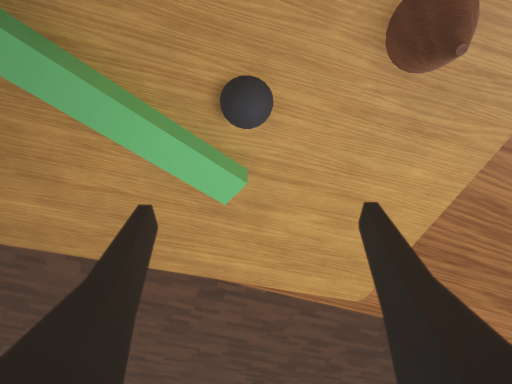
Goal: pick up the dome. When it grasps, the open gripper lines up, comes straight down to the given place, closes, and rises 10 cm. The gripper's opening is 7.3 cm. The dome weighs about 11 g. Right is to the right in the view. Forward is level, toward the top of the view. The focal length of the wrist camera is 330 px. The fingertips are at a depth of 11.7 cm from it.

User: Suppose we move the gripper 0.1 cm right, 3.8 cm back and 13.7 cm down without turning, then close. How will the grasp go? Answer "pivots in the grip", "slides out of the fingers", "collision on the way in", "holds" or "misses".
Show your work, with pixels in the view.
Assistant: Open fingertips: (209, 122) and (307, 120)
Their height above the table: 1.7 cm
Way in: clear.
The fingers overlap it by 0.4 cm from their tips.
They meet a corner or a slope.
That's too steep for friction to hold.
Answer: slides out of the fingers
